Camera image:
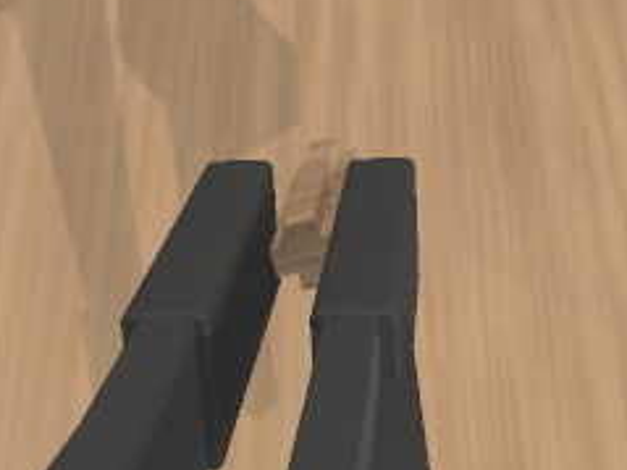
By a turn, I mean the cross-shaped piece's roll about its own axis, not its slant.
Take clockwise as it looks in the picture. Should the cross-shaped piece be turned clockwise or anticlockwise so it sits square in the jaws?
clockwise
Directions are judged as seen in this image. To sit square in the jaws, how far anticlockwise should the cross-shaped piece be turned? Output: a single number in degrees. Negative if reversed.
-13.5
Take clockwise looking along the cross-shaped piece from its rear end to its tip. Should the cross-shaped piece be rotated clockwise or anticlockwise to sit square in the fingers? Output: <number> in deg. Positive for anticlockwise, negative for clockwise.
-13.5
